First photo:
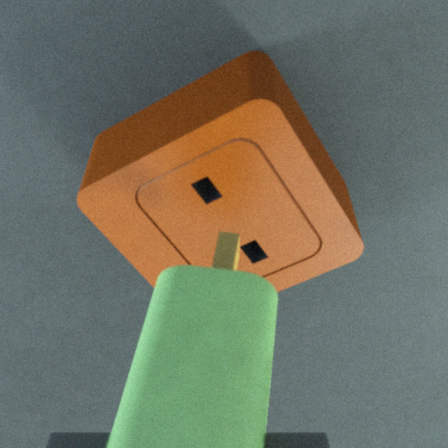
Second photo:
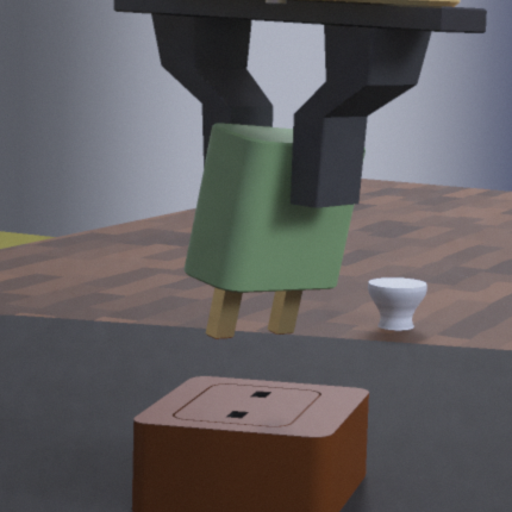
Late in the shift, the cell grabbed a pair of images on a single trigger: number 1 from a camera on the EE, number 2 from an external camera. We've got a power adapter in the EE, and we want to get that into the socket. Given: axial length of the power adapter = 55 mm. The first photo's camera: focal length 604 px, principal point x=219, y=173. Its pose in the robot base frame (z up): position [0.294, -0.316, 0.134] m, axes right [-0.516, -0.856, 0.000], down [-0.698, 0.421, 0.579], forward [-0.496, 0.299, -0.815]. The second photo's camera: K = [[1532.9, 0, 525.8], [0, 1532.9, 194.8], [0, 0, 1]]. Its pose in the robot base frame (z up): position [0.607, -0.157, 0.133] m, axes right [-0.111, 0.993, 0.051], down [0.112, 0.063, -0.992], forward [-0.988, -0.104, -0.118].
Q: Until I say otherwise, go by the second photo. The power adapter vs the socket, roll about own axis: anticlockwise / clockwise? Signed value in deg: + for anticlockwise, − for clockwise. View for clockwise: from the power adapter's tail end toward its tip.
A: -31.1

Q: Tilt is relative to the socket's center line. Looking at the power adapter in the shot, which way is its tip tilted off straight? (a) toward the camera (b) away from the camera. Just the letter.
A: b

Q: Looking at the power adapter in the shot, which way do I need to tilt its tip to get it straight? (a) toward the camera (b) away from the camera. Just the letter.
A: a

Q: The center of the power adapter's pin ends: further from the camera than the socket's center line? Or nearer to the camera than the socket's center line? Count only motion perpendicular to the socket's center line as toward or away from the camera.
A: nearer

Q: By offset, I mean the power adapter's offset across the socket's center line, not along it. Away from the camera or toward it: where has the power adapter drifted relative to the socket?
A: Toward it

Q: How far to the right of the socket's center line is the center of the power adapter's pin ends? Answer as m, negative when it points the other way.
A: 0.000

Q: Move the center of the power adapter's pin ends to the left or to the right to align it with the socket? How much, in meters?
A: 0.000 m

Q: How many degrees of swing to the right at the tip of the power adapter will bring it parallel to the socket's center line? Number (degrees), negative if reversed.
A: +9.6

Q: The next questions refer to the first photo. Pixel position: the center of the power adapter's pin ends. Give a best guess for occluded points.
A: x=229, y=278

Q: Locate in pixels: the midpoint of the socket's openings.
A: x=231, y=222

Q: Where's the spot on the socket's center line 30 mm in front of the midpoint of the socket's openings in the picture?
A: x=233, y=321

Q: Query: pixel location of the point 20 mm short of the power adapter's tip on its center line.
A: x=214, y=362

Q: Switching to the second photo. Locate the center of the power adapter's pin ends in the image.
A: x=250, y=334

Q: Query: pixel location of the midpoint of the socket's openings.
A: x=249, y=404

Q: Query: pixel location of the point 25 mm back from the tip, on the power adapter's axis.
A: x=269, y=244

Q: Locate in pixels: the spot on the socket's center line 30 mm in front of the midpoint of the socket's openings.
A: x=252, y=294

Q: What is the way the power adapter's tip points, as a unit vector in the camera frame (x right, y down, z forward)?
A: [-0.22, 0.96, 0.14]

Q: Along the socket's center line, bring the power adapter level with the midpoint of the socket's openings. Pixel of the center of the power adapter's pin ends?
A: x=248, y=405

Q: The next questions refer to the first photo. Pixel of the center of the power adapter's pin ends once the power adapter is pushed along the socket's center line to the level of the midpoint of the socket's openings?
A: x=228, y=218
